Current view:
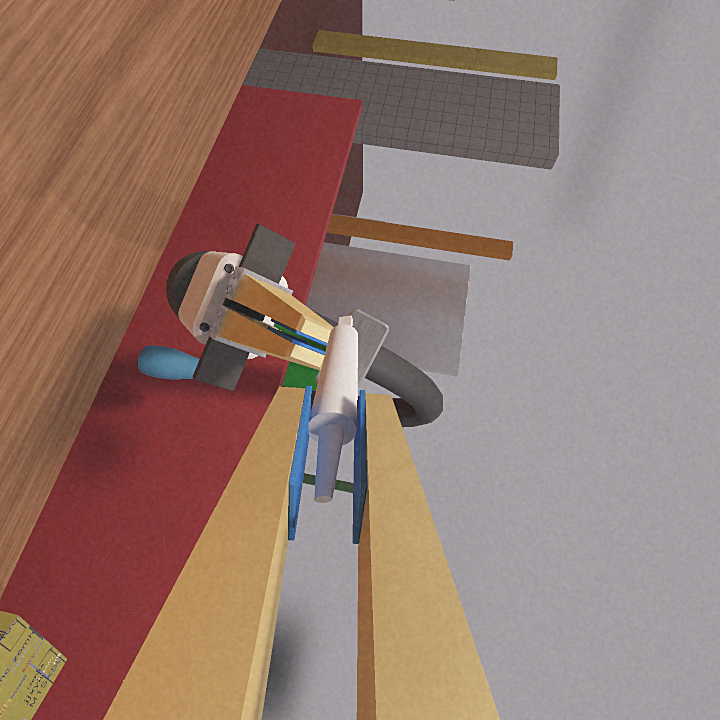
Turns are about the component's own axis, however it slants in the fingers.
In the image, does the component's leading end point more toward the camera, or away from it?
Away
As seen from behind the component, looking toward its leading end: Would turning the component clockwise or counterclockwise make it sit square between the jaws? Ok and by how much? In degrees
Clockwise, 16 degrees
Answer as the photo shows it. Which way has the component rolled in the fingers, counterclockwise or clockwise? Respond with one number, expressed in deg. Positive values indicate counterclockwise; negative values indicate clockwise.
16
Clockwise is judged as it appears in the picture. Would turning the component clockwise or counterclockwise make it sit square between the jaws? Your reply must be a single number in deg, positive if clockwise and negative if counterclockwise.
16
